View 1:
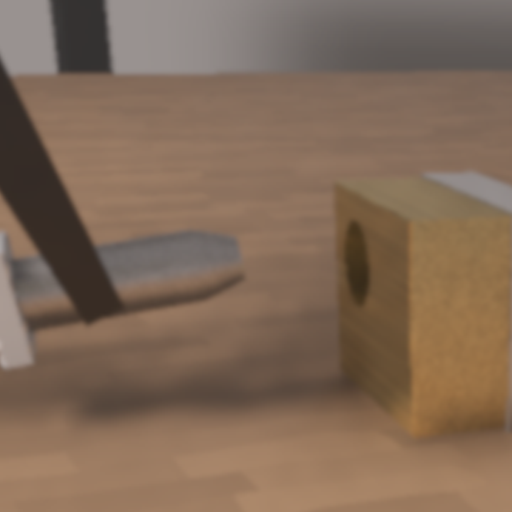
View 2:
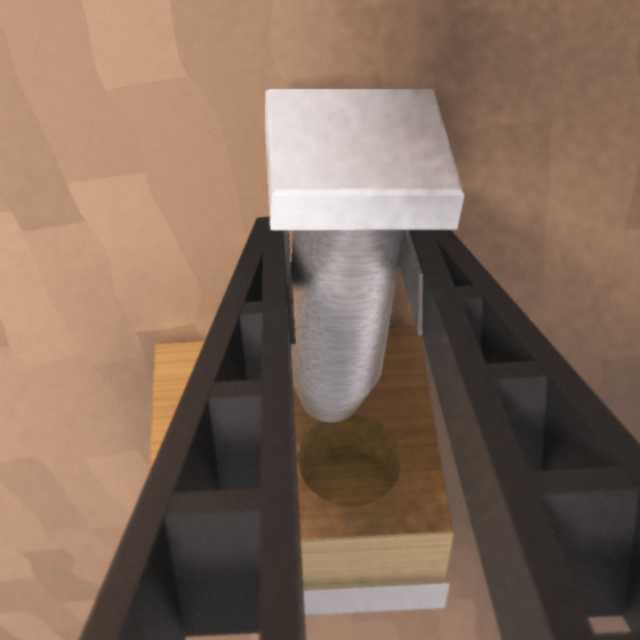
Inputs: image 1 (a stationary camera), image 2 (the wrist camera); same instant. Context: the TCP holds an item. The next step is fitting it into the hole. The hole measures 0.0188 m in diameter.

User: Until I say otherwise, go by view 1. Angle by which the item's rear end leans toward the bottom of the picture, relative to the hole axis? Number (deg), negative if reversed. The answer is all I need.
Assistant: 6.6
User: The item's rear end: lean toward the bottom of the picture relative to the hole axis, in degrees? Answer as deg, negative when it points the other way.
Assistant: 6.6
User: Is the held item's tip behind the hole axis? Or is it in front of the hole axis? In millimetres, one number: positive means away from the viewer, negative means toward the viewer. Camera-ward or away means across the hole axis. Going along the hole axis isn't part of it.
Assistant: -3.8
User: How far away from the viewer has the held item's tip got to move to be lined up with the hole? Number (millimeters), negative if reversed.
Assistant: 3.8
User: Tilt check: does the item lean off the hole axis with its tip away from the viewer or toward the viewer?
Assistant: Toward
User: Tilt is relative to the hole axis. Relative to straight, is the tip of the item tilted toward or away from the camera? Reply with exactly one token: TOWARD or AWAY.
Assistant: TOWARD
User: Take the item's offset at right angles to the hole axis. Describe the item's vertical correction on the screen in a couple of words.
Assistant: Move it down
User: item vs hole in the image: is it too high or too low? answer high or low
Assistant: high
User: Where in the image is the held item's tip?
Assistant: (240, 258)
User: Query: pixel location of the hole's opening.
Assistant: (356, 263)
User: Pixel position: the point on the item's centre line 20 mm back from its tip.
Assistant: (143, 274)
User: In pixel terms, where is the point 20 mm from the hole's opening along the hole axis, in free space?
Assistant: (266, 268)
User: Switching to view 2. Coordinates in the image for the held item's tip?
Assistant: (329, 399)
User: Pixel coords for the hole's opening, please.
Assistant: (349, 458)
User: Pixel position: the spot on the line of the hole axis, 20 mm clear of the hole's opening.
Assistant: (348, 401)
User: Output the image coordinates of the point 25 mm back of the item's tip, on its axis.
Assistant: (341, 286)
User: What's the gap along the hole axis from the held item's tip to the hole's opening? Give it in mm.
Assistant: 26.2 mm
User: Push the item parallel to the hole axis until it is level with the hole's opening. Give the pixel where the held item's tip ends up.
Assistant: (332, 475)
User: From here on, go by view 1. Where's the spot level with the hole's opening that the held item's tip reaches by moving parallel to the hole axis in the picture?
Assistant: (360, 251)
